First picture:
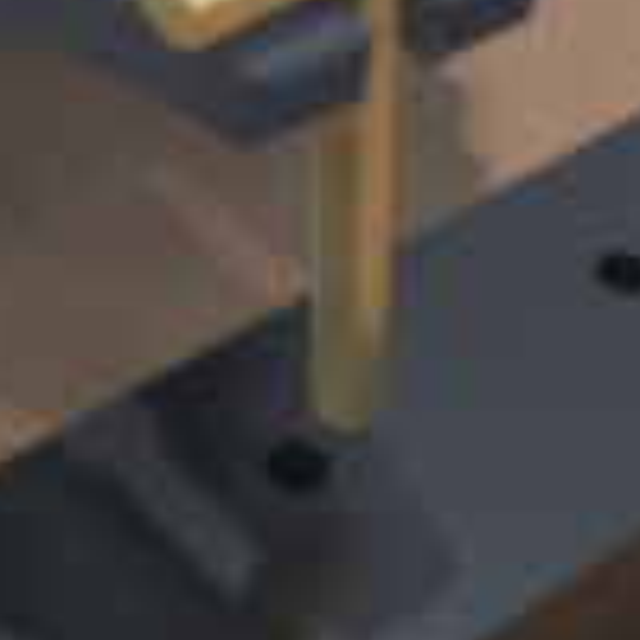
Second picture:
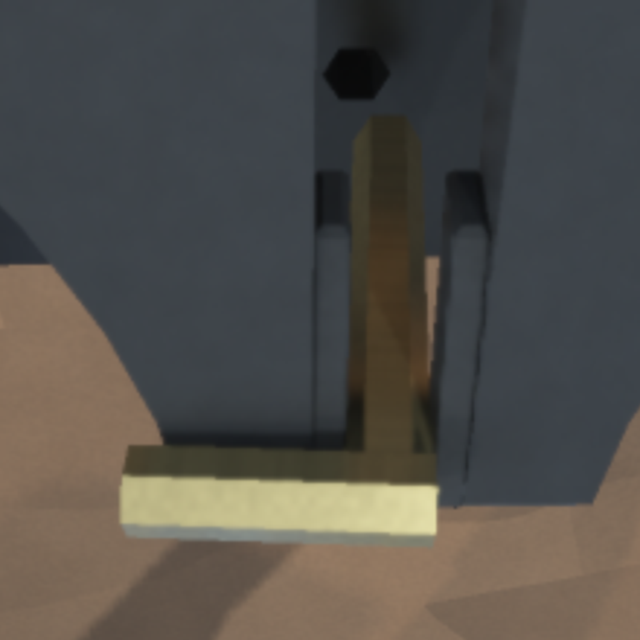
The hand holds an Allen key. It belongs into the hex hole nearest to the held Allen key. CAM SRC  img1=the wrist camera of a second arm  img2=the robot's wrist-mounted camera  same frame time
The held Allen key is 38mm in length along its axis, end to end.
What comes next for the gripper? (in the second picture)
Swing the Allen key's rear end 2° to the right and 5° further from the camera, pivoting on its tip. Shift the Allen key 1.8 mm to the left and 1.8 mm nearer to the camera. Then push it straight in.
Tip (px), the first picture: (346, 406)
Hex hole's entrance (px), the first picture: (296, 467)
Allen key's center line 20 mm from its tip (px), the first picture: (352, 153)
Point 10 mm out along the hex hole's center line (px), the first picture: (312, 355)
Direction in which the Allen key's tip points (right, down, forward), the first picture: [0.05, 0.81, 0.58]
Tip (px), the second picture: (387, 139)
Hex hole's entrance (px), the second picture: (356, 74)
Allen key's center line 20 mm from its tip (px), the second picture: (387, 310)
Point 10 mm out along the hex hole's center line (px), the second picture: (360, 155)
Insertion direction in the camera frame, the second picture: [0.00, -0.66, 0.75]
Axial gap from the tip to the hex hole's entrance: 5.7 mm
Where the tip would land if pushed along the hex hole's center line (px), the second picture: (384, 94)
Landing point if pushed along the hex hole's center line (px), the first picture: (337, 469)

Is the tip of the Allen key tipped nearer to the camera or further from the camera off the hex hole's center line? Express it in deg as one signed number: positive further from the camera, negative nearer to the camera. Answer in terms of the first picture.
-1

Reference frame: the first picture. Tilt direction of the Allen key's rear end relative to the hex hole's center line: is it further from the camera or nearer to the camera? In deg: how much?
1° further
